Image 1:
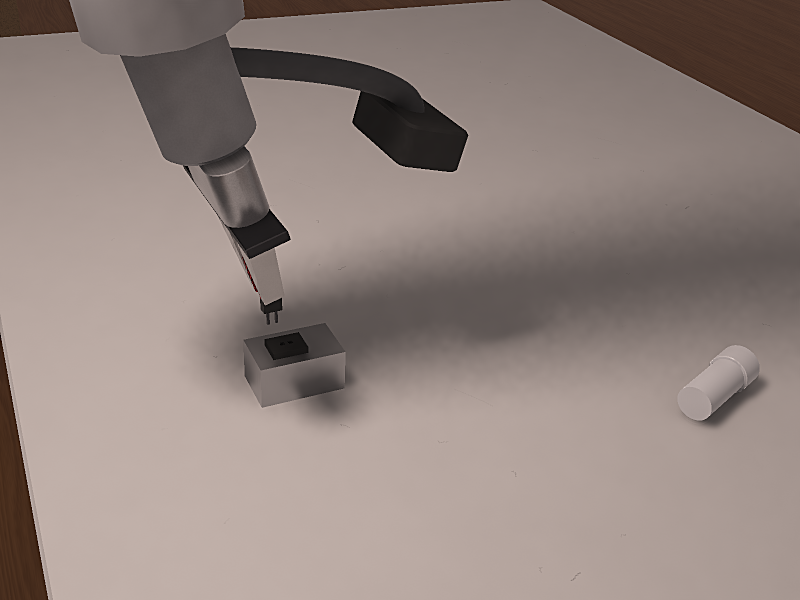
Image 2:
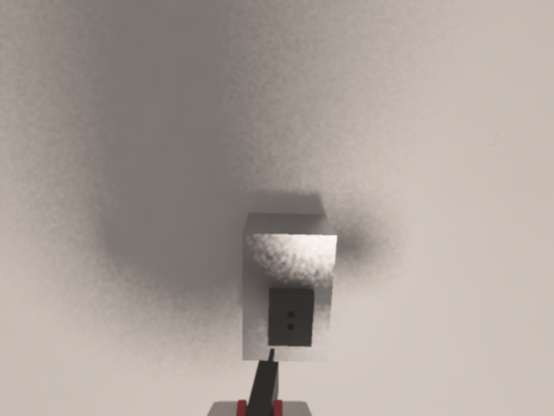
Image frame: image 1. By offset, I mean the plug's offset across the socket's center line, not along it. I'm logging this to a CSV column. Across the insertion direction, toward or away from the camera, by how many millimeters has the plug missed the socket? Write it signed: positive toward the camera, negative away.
-3.9
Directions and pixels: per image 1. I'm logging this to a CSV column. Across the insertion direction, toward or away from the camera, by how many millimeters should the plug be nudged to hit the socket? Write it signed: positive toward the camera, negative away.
3.9
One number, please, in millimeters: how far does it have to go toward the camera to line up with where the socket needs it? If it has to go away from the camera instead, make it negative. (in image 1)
+3.9 mm
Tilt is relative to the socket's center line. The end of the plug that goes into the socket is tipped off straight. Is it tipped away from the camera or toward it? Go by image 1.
toward
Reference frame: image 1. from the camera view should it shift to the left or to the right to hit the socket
to the right
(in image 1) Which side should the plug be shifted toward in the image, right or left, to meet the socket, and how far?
Right, 7.9 mm
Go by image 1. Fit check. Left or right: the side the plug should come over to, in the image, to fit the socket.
Right
